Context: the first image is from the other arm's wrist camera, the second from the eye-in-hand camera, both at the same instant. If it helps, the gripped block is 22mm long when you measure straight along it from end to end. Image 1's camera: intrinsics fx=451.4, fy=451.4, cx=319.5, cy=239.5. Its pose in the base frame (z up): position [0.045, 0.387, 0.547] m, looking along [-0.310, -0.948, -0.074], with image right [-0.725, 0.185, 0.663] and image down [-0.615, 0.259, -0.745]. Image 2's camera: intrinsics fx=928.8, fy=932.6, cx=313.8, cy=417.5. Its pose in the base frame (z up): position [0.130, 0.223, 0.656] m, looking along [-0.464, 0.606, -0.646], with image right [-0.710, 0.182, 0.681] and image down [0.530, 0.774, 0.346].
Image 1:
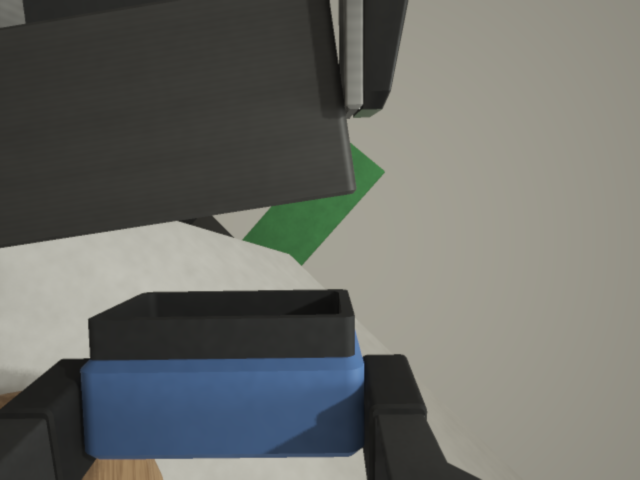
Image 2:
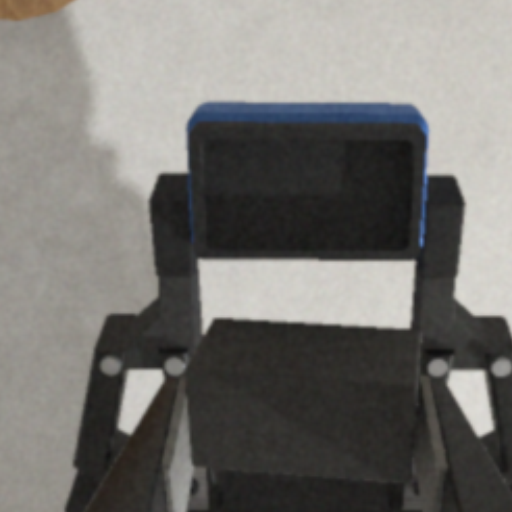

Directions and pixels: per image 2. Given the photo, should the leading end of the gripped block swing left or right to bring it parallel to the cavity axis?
Left

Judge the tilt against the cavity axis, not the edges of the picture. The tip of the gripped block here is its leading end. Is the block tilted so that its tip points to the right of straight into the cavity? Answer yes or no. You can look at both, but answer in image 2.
yes

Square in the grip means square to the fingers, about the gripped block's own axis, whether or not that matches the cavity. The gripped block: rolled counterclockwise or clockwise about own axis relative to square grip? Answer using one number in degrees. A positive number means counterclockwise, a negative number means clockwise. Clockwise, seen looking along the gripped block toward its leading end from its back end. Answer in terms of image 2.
0

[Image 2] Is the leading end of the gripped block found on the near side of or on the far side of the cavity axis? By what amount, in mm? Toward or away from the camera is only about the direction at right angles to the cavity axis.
Far side, 29.8 mm

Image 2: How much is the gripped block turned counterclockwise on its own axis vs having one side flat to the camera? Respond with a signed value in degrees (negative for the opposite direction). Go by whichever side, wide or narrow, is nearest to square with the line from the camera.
14

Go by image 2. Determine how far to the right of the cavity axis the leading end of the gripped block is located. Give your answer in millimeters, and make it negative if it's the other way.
1.1

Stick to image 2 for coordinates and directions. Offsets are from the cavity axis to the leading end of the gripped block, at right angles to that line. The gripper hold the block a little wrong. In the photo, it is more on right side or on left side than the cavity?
Right side

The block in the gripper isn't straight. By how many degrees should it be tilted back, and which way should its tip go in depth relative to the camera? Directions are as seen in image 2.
3°, tip away from the camera
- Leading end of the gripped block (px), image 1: x=197, y=214
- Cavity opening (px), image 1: x=234, y=302
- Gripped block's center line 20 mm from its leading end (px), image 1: x=167, y=56
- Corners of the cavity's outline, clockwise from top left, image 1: x=101, y=317, x=150, y=293, x=338, y=290, x=342, y=314
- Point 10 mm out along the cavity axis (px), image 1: x=232, y=252
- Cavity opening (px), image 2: x=307, y=196
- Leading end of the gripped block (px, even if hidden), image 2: x=315, y=369
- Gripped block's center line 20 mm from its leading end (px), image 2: x=301, y=420
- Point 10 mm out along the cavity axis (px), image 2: x=307, y=209
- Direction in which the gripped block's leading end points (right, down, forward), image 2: [0.13, -0.50, 0.86]
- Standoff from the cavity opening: 18.0 mm
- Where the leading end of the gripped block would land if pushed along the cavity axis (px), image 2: x=314, y=335
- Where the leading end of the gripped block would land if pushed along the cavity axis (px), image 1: x=202, y=349

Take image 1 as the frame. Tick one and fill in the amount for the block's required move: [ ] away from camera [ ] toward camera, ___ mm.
Away from camera, 29.4 mm
